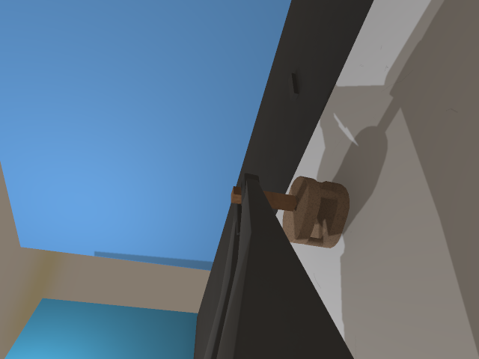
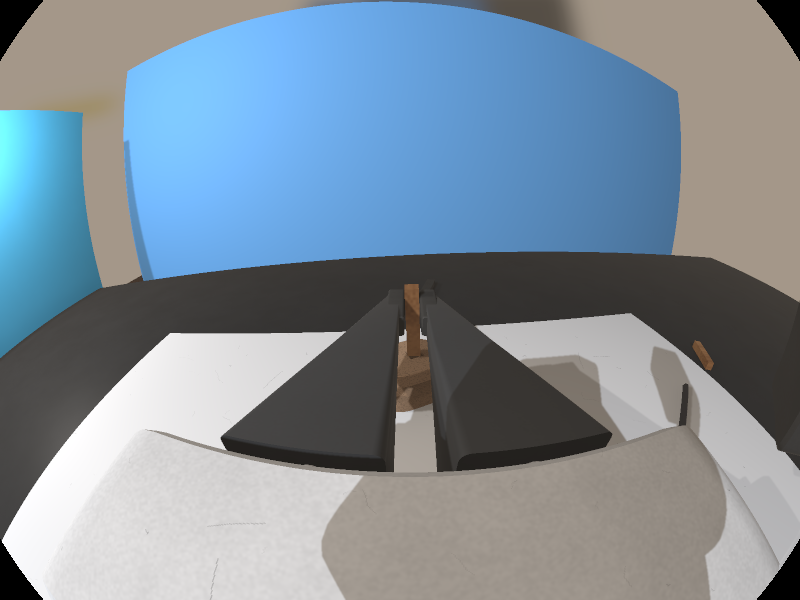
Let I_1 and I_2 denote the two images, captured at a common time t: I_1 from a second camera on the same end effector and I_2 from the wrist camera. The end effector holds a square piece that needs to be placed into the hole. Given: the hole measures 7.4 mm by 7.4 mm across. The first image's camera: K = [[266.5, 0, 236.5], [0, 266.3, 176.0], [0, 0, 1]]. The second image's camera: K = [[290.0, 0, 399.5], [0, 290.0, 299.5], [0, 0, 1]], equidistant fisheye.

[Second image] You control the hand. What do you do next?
Twist the square piece 25.0° anticlockwise, as seen from its rear end. Then guide it straight in.
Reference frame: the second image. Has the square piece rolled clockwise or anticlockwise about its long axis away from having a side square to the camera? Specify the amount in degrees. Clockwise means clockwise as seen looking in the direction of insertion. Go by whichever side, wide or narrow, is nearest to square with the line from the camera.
Hard to tell from this view: somewhere between 11.0° clockwise and 23.0° anticlockwise. A closer look or another angle would help.
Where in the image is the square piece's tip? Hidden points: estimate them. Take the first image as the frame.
(293, 203)
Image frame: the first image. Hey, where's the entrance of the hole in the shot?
(295, 202)
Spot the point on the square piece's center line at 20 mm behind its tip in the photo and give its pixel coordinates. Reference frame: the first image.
(262, 198)
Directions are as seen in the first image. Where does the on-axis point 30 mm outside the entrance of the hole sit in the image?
(249, 194)
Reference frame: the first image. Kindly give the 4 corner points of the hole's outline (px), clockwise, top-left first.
(295, 195), (299, 199), (295, 210), (292, 206)
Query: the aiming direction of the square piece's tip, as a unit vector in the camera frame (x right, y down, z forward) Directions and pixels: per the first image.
[0.97, 0.16, 0.17]
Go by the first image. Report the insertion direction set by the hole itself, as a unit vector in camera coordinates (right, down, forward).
[0.97, 0.18, 0.17]
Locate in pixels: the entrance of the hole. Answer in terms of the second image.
(414, 353)
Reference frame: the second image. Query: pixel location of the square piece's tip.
(413, 352)
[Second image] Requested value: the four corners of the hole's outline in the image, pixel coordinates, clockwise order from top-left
(405, 352), (417, 348), (423, 355), (411, 358)
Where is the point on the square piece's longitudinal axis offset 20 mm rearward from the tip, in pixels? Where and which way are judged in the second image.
(412, 320)
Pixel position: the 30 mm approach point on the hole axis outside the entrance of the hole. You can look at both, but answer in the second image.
(414, 304)
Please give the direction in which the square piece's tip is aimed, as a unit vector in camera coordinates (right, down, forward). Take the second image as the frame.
[0.05, 0.91, 0.41]
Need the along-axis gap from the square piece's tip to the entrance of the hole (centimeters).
0.1
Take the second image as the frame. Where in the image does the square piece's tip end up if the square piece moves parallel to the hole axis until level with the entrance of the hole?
(413, 354)
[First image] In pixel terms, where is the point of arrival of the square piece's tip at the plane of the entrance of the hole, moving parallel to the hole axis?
(295, 203)
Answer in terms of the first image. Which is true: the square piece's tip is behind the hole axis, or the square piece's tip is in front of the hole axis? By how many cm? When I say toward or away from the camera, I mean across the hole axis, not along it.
0.0 cm
